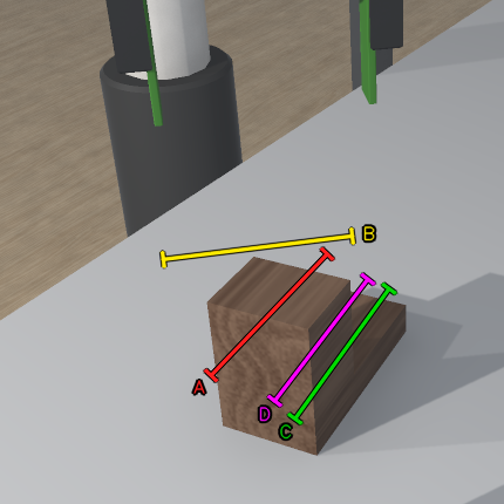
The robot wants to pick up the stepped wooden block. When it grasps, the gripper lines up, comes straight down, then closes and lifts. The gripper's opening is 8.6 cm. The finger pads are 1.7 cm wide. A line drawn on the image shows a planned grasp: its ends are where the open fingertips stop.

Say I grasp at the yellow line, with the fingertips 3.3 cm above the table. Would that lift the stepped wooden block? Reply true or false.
false
